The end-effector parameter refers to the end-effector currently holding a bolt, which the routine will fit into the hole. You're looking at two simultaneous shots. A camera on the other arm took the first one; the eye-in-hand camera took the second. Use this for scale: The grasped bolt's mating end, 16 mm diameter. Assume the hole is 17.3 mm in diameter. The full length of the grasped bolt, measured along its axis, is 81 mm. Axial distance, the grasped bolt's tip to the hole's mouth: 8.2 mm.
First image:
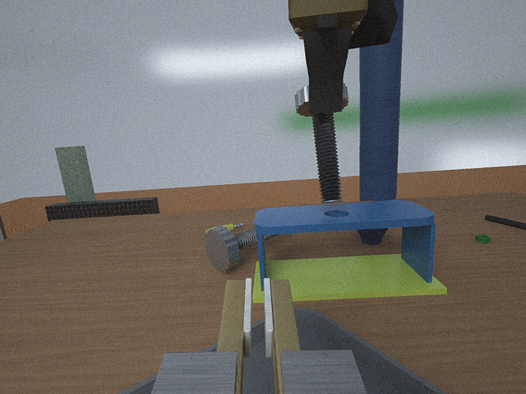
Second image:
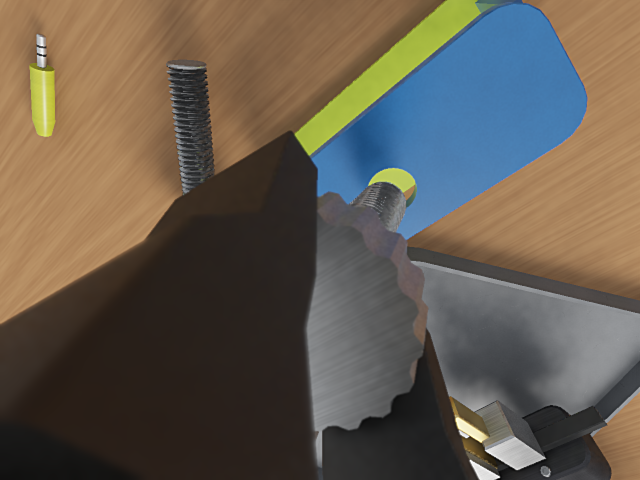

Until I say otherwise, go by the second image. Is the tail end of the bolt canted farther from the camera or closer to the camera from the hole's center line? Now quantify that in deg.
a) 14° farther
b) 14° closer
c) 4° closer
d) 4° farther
b
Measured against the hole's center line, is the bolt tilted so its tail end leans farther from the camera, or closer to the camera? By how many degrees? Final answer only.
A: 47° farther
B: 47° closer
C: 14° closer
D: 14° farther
C
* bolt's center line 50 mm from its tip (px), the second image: x=345, y=255
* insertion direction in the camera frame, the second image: [0.11, -0.53, 0.84]
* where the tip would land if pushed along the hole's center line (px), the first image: x=331, y=213
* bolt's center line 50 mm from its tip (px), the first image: x=324, y=134
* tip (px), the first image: x=331, y=202
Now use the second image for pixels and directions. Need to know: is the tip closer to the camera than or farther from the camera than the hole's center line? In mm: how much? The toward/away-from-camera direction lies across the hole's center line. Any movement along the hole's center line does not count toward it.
farther, 0.4 mm
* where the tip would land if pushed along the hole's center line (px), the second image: x=382, y=193
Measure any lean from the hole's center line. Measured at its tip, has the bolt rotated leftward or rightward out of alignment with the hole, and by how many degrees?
Rightward, 10°
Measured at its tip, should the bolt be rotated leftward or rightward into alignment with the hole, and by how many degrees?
Leftward, 10°
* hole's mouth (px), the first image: x=336, y=213
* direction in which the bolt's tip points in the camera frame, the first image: [0.09, 0.99, -0.07]
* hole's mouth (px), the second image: x=391, y=191
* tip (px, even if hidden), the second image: x=383, y=203
